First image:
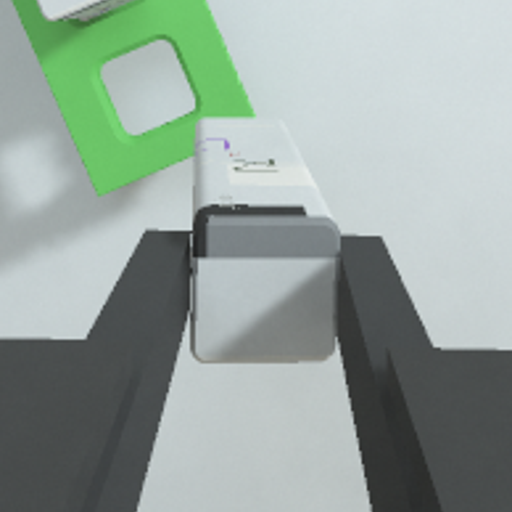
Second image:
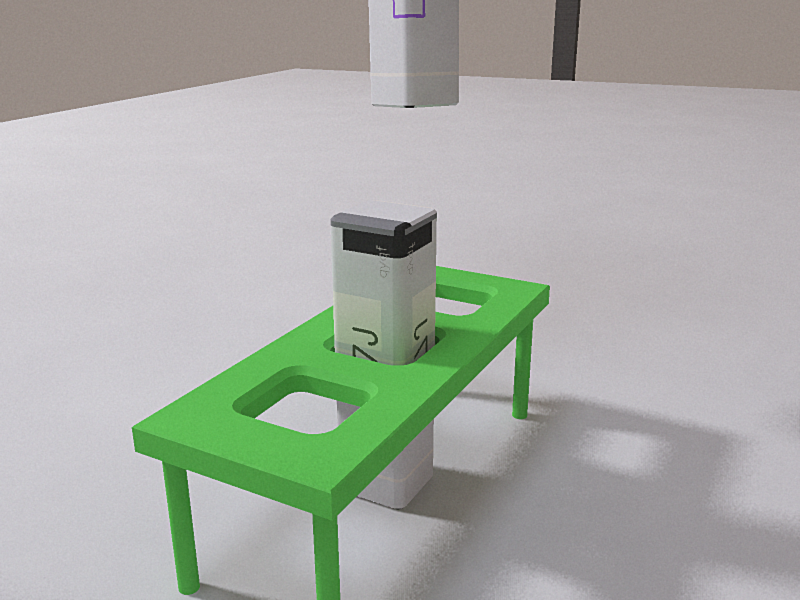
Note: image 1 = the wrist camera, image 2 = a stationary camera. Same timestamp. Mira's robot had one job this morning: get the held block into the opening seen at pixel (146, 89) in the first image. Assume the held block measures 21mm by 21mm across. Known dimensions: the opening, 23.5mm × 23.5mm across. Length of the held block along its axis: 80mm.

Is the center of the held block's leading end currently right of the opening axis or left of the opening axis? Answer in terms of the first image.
Right
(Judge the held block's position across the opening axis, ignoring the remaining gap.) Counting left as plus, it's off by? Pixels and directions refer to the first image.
-29 mm
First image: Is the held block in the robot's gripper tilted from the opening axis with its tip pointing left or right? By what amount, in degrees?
Left, 4.5°
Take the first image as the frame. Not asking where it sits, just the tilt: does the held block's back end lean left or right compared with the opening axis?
Right
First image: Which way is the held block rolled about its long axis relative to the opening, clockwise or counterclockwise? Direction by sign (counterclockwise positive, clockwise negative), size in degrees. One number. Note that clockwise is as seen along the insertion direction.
-25.1
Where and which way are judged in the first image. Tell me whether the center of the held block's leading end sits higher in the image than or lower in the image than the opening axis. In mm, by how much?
Lower, 11 mm
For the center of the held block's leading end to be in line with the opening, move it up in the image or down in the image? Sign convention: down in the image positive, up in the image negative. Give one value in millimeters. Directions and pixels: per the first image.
-11
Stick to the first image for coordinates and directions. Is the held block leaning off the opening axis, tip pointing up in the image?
Yes
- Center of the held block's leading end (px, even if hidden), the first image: (239, 162)
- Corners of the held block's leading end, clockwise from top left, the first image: (198, 119), (282, 121), (280, 204), (196, 203)
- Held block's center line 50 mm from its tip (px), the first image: (252, 228)
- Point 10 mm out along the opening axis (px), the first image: (141, 93)
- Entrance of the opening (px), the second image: (445, 294)
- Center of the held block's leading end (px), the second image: (414, 105)
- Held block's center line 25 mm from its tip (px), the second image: (413, 21)
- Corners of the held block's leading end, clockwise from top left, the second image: (371, 106), (420, 103), (458, 105), (408, 108)
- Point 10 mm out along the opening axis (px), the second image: (445, 263)
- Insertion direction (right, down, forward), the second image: [0.00, 0.93, 0.37]
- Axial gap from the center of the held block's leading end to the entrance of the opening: 52 mm
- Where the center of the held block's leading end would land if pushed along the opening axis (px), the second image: (414, 263)
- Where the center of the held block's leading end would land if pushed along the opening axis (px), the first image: (245, 127)
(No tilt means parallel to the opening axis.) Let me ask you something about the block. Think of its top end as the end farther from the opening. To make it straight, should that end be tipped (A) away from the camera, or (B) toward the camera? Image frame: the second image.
B
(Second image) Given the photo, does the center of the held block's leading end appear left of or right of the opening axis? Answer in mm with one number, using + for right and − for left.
-10
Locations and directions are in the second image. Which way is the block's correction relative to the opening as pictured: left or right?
Right
